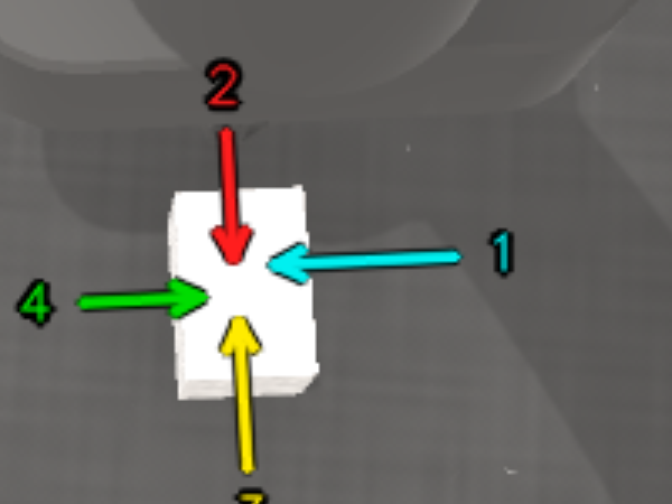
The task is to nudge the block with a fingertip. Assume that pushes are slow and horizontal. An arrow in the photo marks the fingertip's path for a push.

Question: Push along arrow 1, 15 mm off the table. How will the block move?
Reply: It slides, and turns counterclockwise by about 10° (seen from above).
